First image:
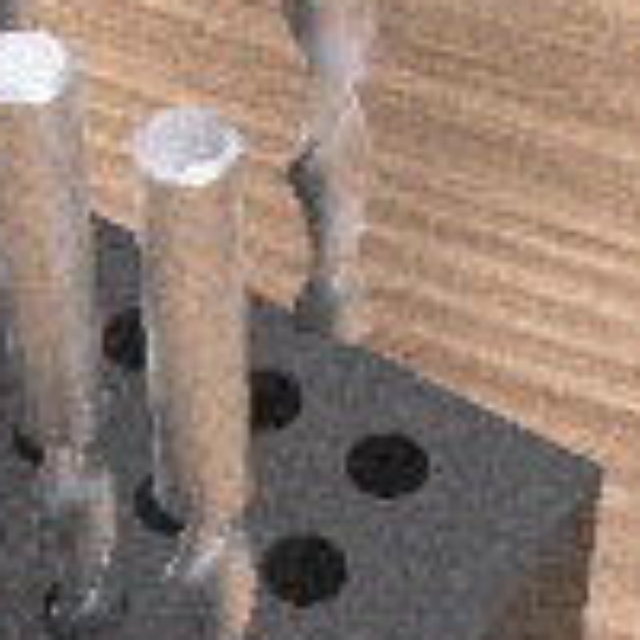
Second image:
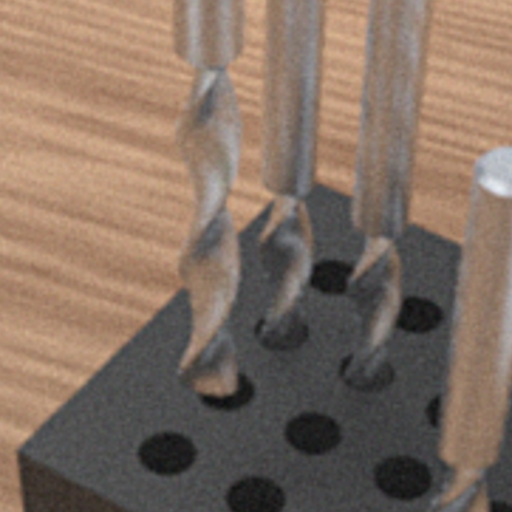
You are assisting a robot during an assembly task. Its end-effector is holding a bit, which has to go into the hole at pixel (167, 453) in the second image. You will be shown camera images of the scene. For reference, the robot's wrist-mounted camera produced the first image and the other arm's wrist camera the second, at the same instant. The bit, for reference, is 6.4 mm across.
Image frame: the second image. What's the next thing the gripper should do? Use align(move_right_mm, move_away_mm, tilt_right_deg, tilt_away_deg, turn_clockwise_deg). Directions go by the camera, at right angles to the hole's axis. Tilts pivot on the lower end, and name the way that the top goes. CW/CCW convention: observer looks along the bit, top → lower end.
align(-4.6, 2.6, 0, 0, 0)

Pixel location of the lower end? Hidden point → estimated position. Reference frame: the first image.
[328, 326]

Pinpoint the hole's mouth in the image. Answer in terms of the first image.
[386, 464]

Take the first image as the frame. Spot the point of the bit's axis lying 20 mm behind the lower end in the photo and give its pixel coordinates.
[328, 147]

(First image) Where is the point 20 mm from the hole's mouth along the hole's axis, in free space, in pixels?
[391, 302]

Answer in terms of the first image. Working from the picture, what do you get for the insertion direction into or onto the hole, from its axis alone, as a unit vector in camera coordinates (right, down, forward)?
[0.00, 0.70, 0.72]

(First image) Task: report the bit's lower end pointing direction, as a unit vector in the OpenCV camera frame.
[0.00, 0.70, 0.72]

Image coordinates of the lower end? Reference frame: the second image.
[207, 383]

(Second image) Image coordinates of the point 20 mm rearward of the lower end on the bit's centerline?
[208, 243]

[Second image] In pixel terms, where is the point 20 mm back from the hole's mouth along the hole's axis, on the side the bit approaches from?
[164, 328]

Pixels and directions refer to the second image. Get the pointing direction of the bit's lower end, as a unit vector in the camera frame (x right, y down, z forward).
[-0.02, 0.69, 0.72]

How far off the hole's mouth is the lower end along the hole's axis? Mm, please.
14.2 mm

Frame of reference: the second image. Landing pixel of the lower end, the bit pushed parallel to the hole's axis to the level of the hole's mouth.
[207, 470]

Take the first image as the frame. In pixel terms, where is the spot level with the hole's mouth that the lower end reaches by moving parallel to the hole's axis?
[328, 440]

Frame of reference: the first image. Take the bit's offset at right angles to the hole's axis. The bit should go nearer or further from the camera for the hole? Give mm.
Nearer, 2.4 mm.

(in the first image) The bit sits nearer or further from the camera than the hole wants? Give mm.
Further, 2.4 mm.
